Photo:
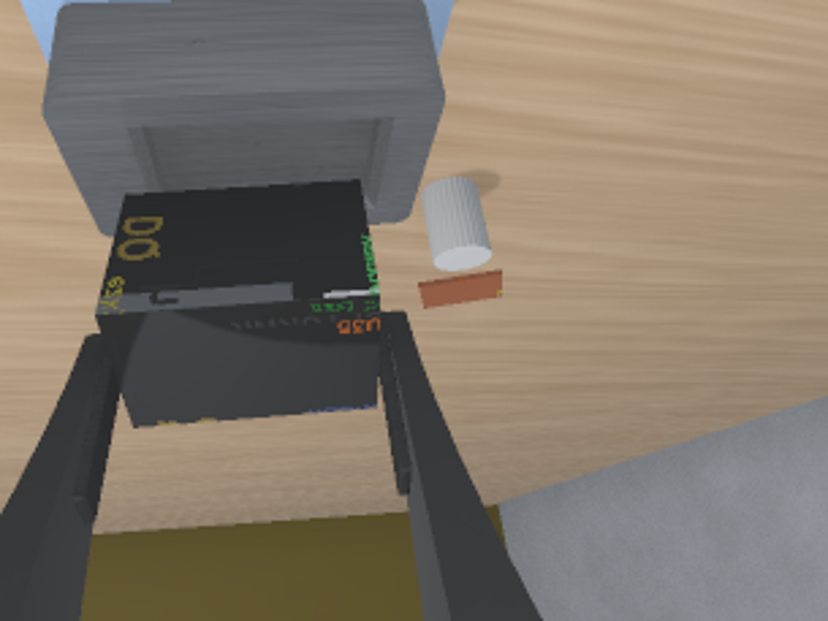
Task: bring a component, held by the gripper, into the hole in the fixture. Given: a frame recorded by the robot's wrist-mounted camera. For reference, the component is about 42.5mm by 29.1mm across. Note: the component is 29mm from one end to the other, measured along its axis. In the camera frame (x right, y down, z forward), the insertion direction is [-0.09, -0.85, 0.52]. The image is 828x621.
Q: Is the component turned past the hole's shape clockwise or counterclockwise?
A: counterclockwise
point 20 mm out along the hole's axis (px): (270, 265)
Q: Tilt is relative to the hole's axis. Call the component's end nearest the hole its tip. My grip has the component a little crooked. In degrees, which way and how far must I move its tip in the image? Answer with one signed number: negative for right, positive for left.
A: 2°
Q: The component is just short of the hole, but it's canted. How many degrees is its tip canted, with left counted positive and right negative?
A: -2°
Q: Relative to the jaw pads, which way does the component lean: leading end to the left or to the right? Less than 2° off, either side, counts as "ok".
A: ok
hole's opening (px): (265, 172)
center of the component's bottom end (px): (251, 245)
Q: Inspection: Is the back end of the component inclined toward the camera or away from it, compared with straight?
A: The back end is inclined 21° toward the camera.
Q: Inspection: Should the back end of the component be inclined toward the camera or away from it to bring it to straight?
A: The back end should be inclined 21° away from the camera.
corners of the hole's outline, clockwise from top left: (140, 133), (382, 123), (367, 204), (165, 214)
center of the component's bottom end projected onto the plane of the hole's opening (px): (249, 187)
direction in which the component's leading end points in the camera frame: [-0.08, -0.60, 0.79]
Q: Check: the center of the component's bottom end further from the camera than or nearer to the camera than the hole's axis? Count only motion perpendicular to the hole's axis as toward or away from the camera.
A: further
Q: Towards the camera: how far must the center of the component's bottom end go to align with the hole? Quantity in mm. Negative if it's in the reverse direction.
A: +5.6
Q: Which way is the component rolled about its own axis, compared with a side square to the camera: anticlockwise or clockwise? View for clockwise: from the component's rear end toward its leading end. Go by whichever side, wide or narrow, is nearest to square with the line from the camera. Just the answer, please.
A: anticlockwise
